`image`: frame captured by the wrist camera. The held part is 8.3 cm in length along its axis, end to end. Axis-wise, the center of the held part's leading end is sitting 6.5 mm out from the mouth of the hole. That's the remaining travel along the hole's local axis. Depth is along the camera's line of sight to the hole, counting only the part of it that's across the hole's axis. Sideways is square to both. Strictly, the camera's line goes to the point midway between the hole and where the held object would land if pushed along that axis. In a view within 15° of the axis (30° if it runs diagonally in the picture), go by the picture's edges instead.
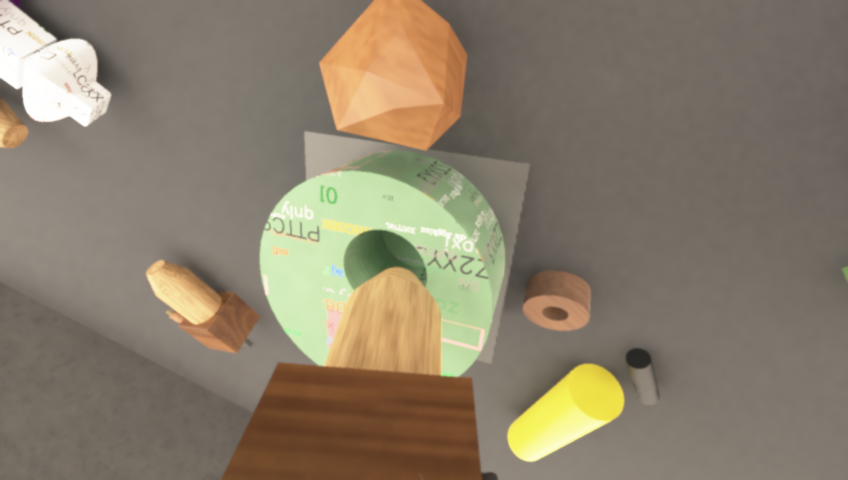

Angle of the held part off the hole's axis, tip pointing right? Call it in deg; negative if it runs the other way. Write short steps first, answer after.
Tip at [397, 286]
50 mm back along its center line: [373, 436]
If it were straight, that would be at [304, 412]
The difference has a component of 68.2 px right
At about 5.35 px/mm, that's 68.2 / 5.35 = 12.7 mm
Its tail end leans asin(12.7 / 50) = 15° that way, so its tip points left
Answer: -15
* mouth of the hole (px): [384, 271]
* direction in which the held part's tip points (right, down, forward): [0.04, -0.46, 0.89]
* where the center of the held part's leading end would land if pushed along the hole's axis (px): [405, 276]
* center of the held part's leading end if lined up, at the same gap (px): [375, 280]
